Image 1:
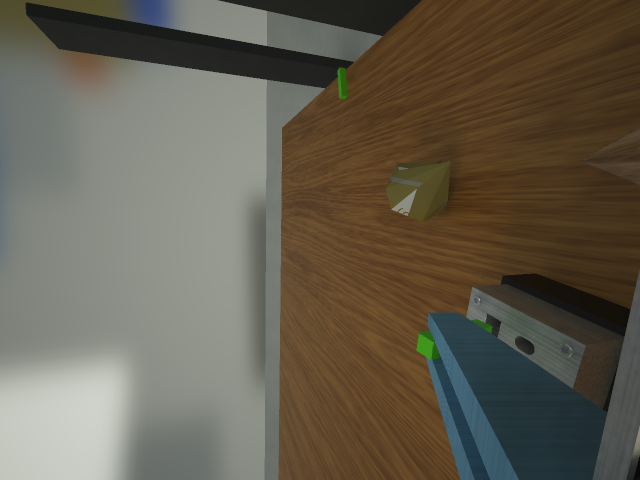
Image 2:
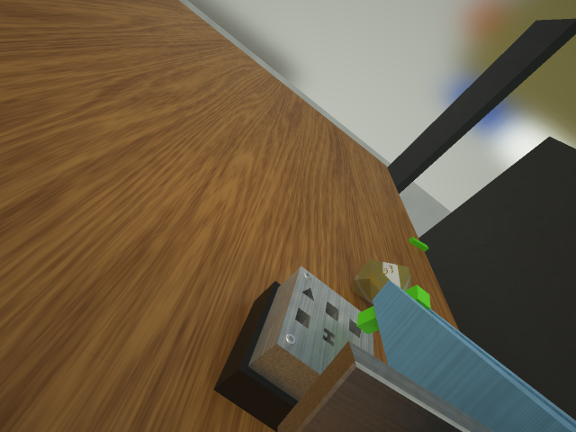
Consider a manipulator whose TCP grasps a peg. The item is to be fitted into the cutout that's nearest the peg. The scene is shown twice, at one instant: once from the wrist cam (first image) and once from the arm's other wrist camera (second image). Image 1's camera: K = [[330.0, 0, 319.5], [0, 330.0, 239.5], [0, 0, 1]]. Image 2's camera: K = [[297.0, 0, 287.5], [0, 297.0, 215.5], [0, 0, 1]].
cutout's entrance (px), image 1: (492, 325)
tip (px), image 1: (483, 330)
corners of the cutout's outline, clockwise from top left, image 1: (487, 313), (500, 321), (497, 337), (483, 328)
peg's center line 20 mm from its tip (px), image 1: (456, 337)
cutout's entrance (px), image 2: (355, 328)
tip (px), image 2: (362, 323)
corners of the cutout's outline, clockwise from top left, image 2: (349, 318), (360, 326), (360, 338), (349, 330)
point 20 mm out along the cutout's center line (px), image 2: (380, 311)
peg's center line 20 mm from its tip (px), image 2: (390, 311)
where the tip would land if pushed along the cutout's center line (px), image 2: (353, 329)
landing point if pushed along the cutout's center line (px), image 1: (494, 328)
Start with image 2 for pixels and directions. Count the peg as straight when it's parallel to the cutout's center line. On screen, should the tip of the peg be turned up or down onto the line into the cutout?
down
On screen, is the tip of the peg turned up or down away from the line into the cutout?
up
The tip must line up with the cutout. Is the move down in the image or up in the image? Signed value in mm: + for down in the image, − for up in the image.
-0.2
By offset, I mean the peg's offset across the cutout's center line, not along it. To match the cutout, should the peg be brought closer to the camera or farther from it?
Farther
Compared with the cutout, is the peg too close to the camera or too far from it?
Too close
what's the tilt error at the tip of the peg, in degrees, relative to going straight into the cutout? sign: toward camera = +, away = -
-8°
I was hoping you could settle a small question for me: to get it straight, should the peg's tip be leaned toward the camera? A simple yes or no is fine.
Yes
